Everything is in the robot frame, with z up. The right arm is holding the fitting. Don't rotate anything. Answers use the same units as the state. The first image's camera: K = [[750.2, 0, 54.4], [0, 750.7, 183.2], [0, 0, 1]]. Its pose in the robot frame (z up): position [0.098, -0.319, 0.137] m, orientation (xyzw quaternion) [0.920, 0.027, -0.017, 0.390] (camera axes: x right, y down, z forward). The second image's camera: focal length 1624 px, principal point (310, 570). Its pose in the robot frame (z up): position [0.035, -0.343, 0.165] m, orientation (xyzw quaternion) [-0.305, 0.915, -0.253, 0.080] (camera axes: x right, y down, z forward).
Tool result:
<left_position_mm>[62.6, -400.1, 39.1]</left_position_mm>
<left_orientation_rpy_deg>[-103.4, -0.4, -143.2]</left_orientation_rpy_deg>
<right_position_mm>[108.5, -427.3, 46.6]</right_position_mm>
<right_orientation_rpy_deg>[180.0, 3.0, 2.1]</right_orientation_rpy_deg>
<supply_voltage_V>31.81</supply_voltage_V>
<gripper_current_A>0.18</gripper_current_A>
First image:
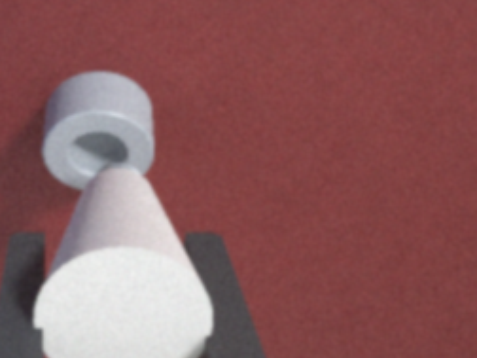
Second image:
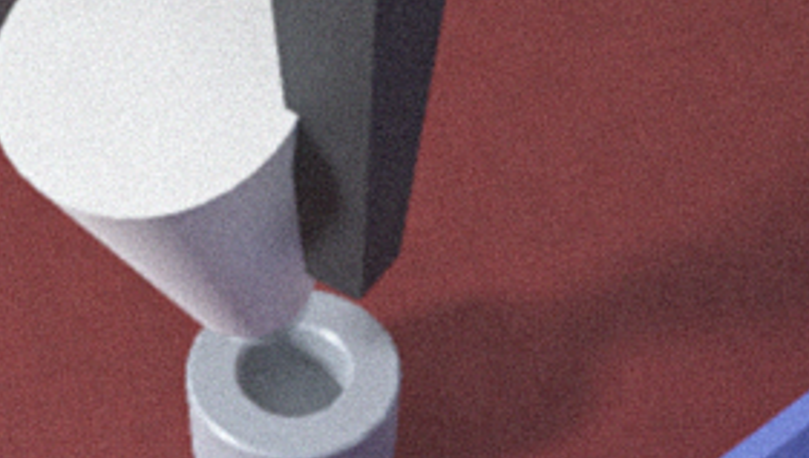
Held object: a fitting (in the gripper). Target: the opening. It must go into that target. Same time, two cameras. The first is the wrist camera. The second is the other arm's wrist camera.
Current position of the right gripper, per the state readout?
[108.5, -427.3, 46.6]
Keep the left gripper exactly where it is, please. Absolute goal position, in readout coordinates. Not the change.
[62.6, -400.1, 39.1]
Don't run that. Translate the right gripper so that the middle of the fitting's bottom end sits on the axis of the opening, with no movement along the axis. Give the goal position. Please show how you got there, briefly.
Now at [108.5, -427.3, 46.6]
Move by [-4.2, -0.4, 0.0]
x: 108.5 - 4.2 = 104.3
y: -427.3 - 0.4 = -427.7
z: 46.6 + 0.0 = 46.6
Answer: [104.3, -427.7, 46.6]
